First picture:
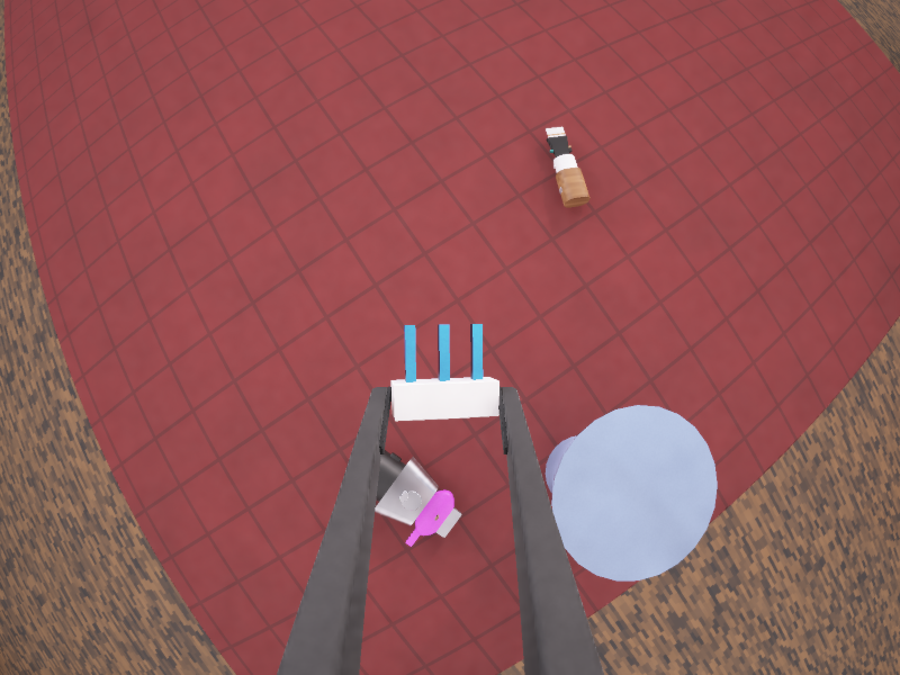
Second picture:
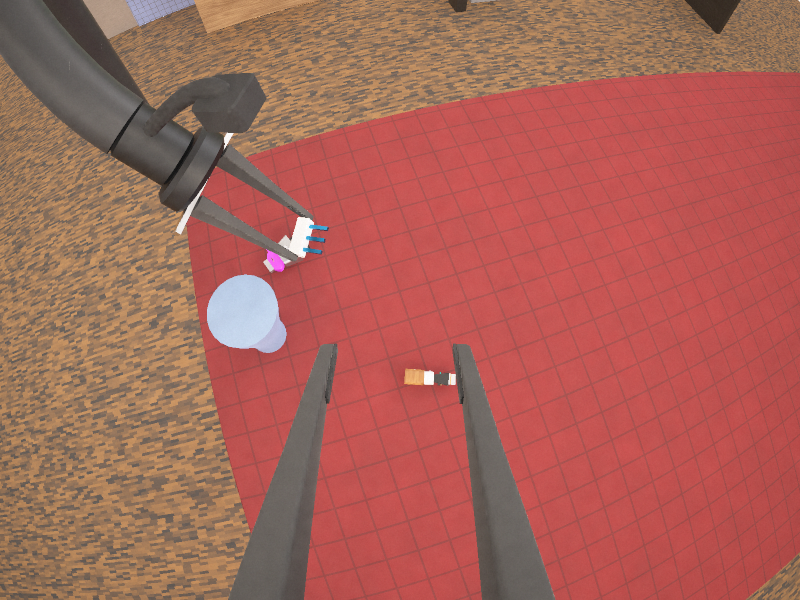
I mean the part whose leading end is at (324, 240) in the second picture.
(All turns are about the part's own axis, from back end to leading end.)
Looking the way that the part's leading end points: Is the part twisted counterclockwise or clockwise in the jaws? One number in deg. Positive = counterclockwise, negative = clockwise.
-11
